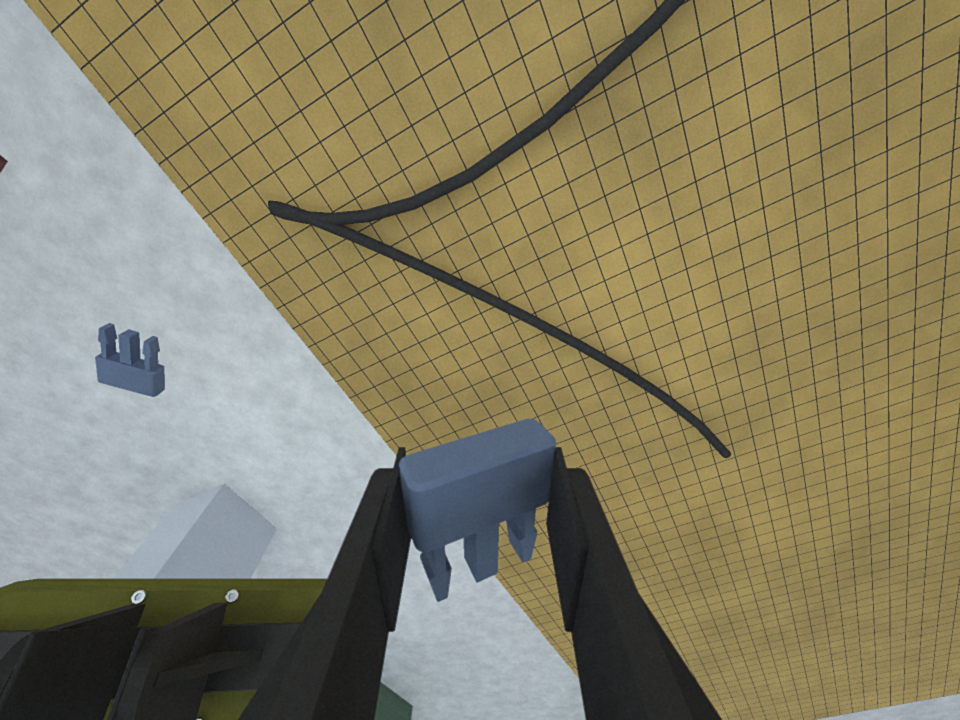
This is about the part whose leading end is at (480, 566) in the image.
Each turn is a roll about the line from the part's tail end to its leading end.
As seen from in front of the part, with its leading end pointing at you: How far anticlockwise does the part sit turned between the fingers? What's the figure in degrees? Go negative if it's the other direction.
-26
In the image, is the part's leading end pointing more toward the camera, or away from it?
Away
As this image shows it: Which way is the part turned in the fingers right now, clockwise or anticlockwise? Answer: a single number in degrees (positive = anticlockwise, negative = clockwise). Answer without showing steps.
26
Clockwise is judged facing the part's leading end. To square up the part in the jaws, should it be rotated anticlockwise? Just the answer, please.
Yes
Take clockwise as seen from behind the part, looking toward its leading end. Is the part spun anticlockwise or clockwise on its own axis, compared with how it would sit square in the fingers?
Anticlockwise
